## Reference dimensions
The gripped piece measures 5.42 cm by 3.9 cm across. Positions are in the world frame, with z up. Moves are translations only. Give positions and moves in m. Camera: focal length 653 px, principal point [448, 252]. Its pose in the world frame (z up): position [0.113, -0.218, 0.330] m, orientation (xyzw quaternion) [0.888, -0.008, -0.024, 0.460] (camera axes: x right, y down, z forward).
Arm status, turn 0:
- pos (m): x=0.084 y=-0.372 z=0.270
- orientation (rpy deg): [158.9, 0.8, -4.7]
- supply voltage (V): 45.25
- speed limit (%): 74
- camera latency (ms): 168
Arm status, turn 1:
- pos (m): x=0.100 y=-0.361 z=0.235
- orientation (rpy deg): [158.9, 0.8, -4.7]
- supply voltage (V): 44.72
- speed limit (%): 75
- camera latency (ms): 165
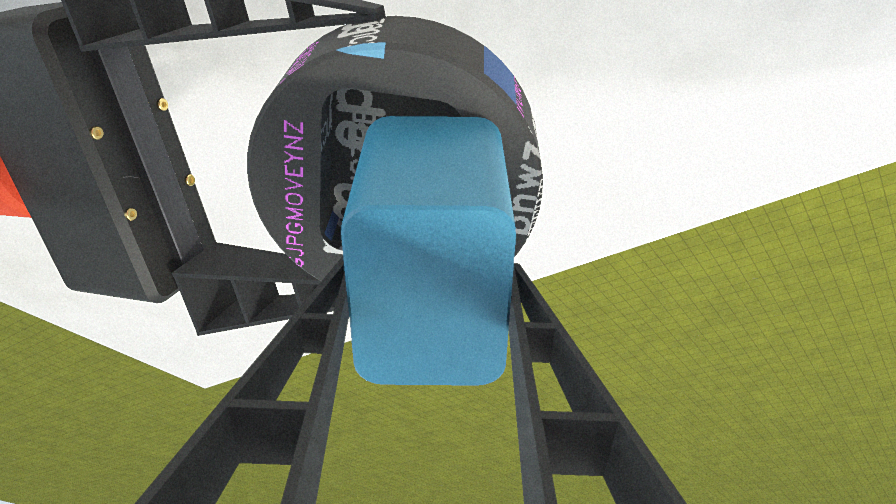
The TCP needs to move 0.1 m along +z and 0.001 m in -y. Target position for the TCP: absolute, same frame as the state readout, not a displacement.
x=0.100 y=-0.362 z=0.335

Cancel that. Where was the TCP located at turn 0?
x=0.084 y=-0.372 z=0.270
